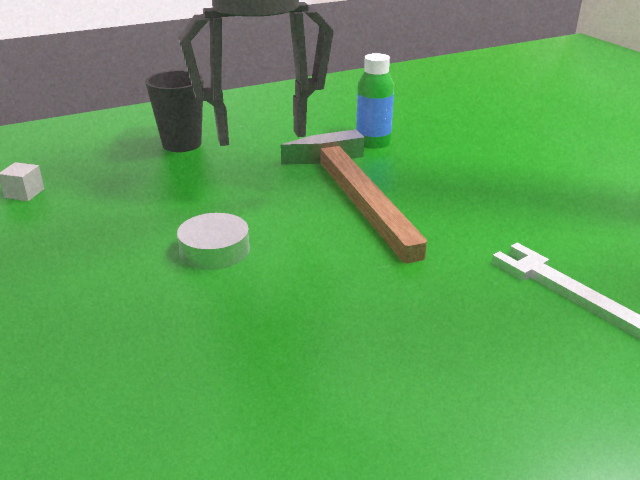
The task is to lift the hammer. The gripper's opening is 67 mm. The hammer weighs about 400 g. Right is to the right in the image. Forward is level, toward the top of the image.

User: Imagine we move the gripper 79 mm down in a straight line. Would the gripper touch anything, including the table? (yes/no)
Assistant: yes
